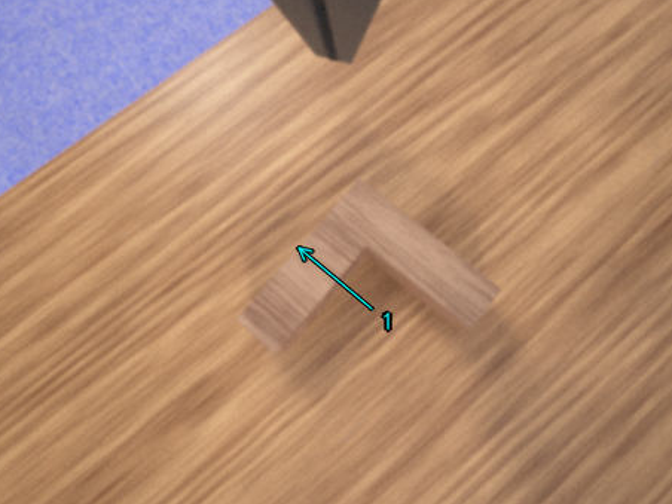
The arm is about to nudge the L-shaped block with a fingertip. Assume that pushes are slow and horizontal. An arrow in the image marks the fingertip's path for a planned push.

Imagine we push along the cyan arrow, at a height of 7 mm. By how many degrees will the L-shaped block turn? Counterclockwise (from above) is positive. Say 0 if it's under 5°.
-29
